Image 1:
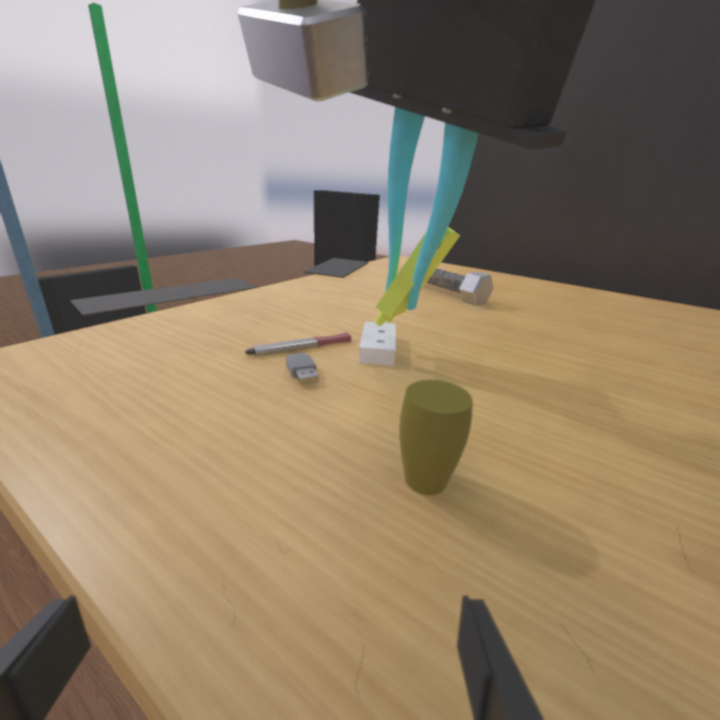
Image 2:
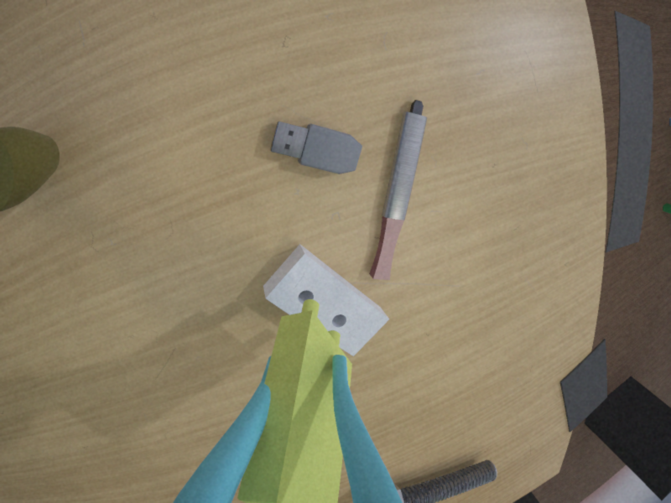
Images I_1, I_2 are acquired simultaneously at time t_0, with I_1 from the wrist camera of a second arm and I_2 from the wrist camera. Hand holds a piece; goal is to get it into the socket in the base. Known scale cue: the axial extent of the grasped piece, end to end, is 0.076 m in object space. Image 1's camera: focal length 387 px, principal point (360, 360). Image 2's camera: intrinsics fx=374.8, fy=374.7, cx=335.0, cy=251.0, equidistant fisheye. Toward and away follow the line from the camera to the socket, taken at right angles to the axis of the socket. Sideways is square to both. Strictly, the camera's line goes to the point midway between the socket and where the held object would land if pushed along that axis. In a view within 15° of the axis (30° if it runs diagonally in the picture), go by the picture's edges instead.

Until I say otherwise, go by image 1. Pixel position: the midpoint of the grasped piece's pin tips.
(382, 322)
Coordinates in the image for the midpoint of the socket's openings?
(381, 336)
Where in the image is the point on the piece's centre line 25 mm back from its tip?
(402, 293)
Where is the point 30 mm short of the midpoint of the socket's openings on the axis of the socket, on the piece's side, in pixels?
(384, 296)
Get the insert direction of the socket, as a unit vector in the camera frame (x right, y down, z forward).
[-0.05, 0.90, 0.43]
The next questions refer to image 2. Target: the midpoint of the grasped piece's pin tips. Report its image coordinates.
(322, 319)
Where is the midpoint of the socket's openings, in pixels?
(323, 309)
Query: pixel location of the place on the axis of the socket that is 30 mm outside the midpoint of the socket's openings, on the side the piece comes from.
(341, 349)
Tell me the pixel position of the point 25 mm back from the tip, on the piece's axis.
(313, 374)
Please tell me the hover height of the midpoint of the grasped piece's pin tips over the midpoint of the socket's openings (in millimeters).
12.4
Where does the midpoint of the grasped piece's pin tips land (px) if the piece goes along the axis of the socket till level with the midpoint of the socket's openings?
(316, 304)
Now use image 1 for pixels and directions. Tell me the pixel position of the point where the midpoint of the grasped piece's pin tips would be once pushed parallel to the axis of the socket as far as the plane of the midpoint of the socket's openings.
(381, 338)
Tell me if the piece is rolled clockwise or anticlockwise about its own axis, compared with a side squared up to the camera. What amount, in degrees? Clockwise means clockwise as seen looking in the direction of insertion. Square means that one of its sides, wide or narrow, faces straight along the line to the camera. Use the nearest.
11.4° clockwise
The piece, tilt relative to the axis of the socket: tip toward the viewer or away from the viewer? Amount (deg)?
0.8° away
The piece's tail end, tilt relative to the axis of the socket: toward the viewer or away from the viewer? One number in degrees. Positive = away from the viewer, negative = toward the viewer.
-0.8
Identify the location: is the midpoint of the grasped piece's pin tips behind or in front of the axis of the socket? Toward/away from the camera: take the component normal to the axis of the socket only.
in front
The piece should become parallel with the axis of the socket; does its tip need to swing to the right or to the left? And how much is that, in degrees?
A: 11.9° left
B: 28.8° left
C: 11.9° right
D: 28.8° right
D
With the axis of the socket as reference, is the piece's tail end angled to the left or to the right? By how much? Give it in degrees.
28.8° right
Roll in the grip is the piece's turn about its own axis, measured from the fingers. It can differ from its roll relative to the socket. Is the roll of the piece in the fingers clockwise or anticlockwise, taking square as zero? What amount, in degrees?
23.2° anticlockwise
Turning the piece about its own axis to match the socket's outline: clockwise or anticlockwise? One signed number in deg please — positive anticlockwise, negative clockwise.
20.9
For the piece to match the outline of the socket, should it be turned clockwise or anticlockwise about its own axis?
anticlockwise
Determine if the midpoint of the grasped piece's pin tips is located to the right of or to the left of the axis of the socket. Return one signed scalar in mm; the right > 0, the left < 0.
0.0
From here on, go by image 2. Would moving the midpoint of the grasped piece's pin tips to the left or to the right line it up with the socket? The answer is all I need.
right
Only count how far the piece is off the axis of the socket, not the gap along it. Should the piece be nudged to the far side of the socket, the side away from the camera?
Yes
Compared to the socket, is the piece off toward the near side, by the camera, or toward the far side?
Toward the near side, 3.6 mm.
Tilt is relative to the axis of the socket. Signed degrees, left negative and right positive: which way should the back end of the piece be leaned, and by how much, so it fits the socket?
+25.8°
